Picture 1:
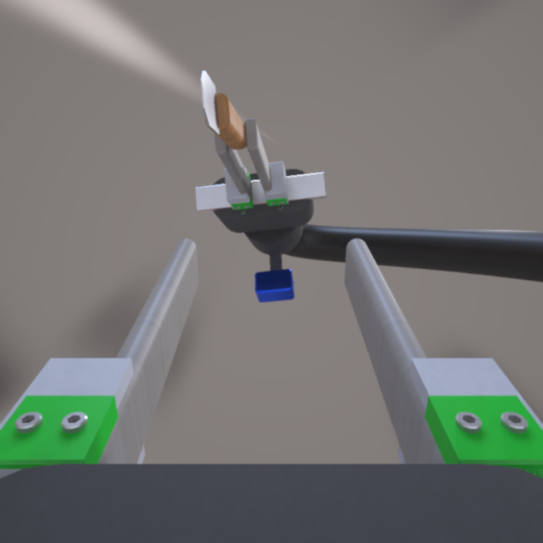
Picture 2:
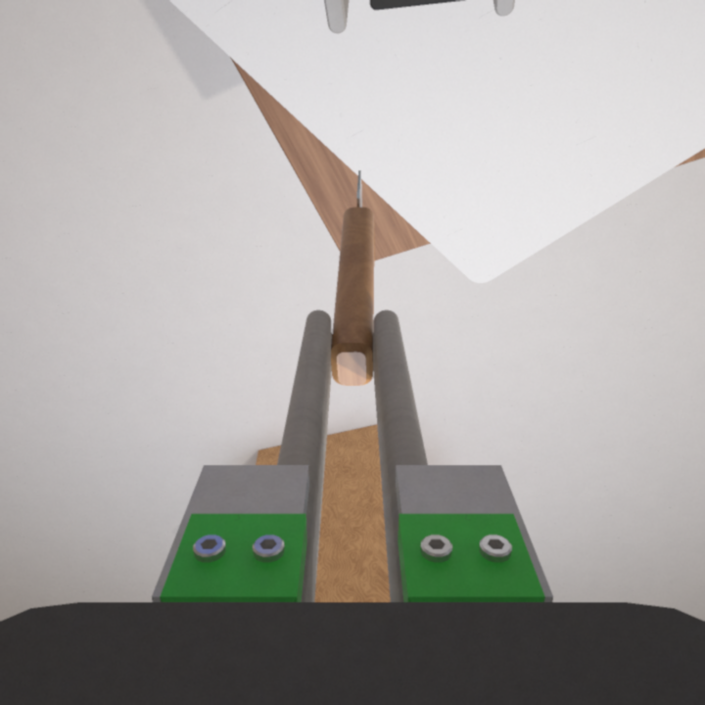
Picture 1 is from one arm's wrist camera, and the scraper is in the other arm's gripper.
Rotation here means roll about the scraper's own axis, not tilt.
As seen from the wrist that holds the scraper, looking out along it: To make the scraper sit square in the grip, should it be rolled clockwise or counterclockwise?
Clockwise

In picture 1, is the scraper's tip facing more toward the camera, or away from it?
Toward

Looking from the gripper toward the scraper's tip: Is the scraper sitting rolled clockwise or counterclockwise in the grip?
Counterclockwise

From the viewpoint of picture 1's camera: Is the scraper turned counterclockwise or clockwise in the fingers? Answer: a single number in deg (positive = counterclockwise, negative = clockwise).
-2.4
